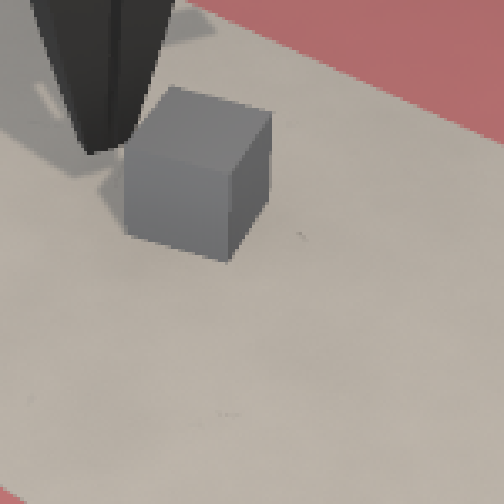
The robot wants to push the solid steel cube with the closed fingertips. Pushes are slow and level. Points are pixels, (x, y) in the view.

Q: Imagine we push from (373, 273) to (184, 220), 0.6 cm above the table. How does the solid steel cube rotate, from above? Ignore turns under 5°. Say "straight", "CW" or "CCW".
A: CW
